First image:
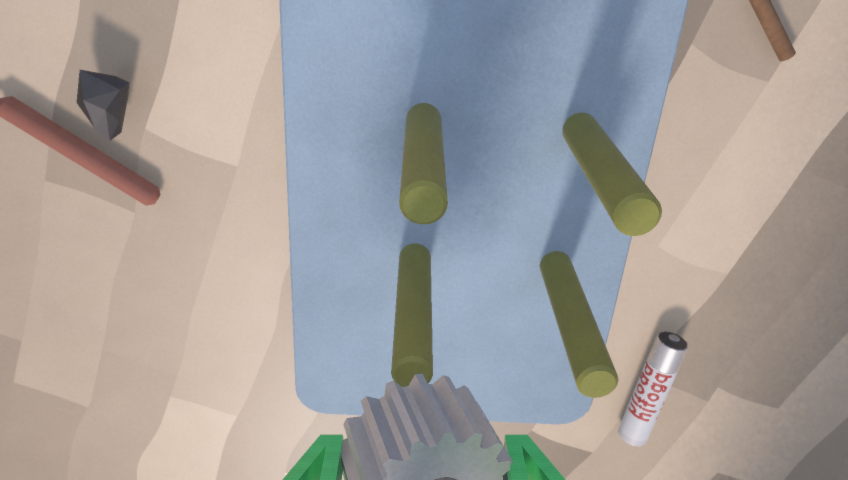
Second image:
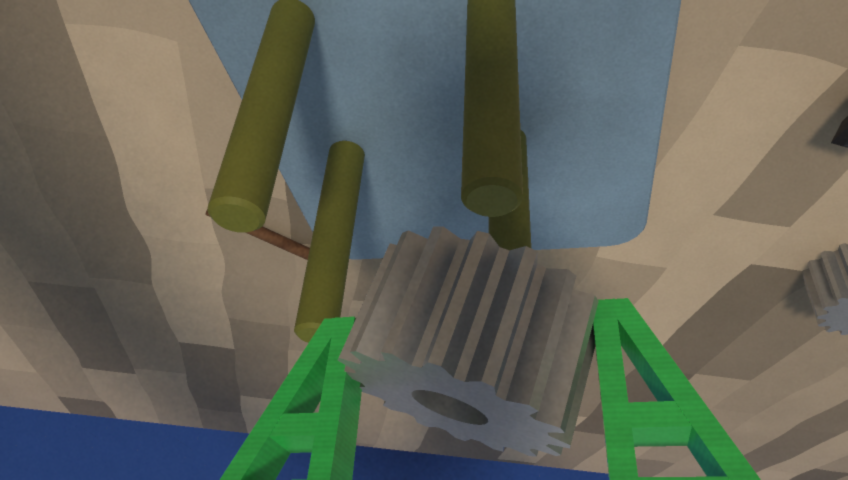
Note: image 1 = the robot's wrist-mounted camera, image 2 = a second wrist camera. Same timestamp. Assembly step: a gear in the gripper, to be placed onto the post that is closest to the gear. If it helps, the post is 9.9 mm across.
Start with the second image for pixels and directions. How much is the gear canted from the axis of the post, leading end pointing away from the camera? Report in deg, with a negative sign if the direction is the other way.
-5
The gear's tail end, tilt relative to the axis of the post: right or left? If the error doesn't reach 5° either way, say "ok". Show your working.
Leading end at (489, 290)
10 mm back along its center line: (467, 354)
If it were straight, that would be at (489, 355)
The difference has a component of 22.2 px left
At about 7.46 px/mm, that's 22.2 / 7.46 = 3.0 mm
Its tail end leans asin(3.0 / 10) = 17° that way, so its leading end points right
=> left
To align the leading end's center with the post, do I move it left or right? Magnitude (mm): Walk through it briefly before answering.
Leading end at (489, 290), post at (491, 201)
Gap along the axis ≈ 17.6 mm
Pushed straight on, it lands at (489, 195)
Its miss has a component of 2.0 px left
Scale that way ≈ 6.32 px/mm
Offset = 2.0 / 6.32 = 0.3 mm
=> right, 0.3 mm
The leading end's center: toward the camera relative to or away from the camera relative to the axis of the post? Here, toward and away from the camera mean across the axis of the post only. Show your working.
The second image: leading end at (489, 290), post at (491, 201)
The first image: leading end at (411, 435), post at (412, 375)
Let g be the gap along the axis, d the offset away from the second image's camera, and s the offset to the right in the second image
s ≈ -0.3 mm
In the second image it looks 12.7 mm out along the axis: 0.78 g + 0.63 d = 12.7
In the first image it looks 12.5 mm out along the axis: 0.64 g - 0.76 d - 0.1 s = 12.5
Solving: g = 17.6 mm, d = -1.6 mm
=> toward
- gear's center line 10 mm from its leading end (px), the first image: (425, 469)
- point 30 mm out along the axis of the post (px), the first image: (409, 476)
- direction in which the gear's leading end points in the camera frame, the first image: [-0.31, -0.41, 0.86]
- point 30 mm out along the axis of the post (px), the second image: (492, 377)
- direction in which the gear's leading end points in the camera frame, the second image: [0.35, -0.82, 0.45]
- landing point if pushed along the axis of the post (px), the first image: (412, 380)
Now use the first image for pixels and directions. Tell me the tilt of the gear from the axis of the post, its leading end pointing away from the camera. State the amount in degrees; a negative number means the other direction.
3
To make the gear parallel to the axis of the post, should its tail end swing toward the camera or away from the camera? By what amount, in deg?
away, 3°
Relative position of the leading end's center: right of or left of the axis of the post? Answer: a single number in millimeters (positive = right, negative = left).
0.1
